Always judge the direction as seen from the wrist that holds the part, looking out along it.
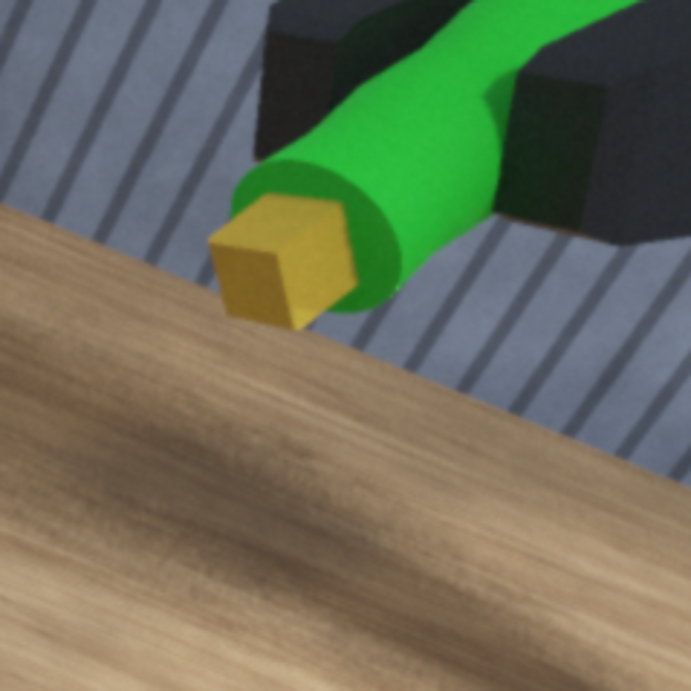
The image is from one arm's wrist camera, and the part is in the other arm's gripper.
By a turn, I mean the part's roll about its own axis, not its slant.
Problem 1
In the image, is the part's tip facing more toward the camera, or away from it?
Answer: Toward
